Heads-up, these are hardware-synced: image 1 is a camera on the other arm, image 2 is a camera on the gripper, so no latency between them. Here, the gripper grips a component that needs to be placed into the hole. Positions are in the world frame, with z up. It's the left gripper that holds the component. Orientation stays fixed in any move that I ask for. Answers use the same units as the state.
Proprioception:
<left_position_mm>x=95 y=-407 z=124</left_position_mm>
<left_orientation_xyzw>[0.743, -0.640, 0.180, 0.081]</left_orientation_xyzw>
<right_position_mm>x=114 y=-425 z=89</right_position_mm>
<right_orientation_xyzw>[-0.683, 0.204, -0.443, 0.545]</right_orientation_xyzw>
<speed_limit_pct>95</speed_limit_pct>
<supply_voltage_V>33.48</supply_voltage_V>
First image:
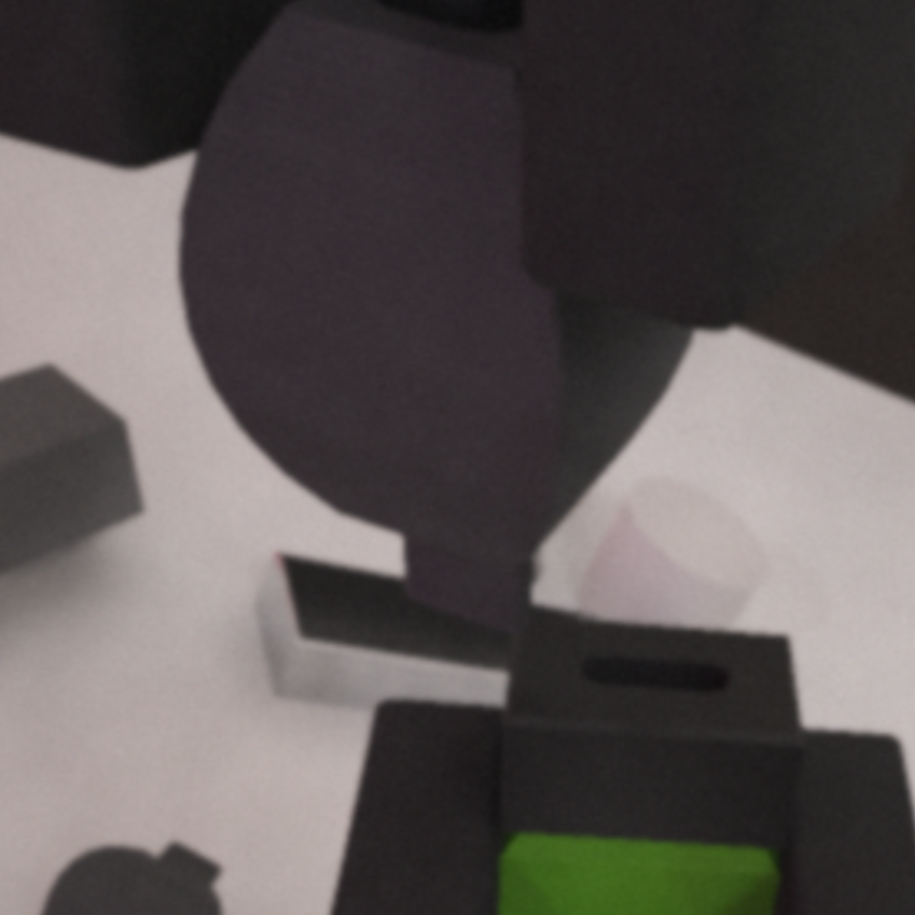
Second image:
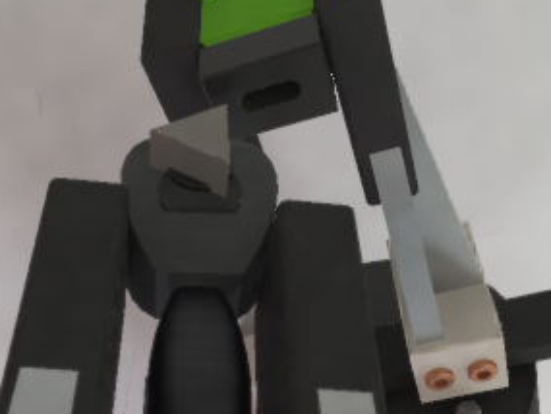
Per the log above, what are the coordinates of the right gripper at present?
x=114 y=-425 z=89
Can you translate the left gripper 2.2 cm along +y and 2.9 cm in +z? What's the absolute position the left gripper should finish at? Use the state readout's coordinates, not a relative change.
x=95 y=-385 z=153
